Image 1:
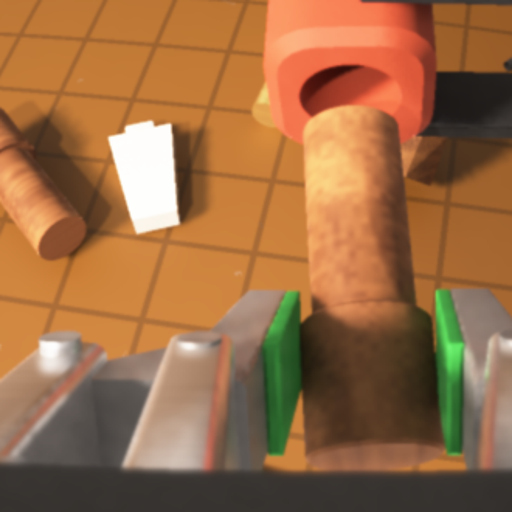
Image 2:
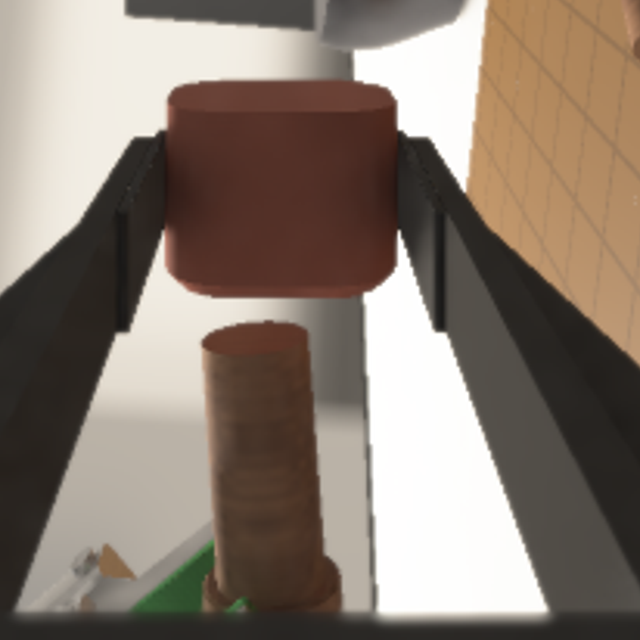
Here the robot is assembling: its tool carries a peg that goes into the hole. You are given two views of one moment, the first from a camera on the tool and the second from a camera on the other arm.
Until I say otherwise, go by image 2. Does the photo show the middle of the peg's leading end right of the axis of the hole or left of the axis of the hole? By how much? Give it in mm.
2.8 mm left
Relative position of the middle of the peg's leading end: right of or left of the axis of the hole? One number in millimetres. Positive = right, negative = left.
-2.8
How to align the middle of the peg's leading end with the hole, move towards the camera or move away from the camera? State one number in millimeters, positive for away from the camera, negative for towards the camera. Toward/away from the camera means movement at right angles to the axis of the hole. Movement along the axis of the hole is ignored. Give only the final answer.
0.2
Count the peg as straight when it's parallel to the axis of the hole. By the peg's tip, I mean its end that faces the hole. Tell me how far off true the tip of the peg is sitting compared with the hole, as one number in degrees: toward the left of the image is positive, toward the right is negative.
4°
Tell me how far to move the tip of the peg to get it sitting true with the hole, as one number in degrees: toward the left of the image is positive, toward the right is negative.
-4°
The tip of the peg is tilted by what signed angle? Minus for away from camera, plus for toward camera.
-3°
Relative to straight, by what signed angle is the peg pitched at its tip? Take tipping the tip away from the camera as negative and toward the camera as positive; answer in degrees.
-3°
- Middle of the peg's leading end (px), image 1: (351, 132)
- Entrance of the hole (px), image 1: (350, 97)
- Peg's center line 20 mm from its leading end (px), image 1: (359, 251)
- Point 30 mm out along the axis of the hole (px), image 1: (350, 262)
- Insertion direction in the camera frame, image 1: [-0.02, -0.89, 0.46]
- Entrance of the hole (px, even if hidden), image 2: (275, 269)
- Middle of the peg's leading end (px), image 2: (254, 337)
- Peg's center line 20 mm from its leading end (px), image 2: (265, 491)
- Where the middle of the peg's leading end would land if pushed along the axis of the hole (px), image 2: (254, 270)
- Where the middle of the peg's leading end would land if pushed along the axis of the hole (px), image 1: (351, 86)
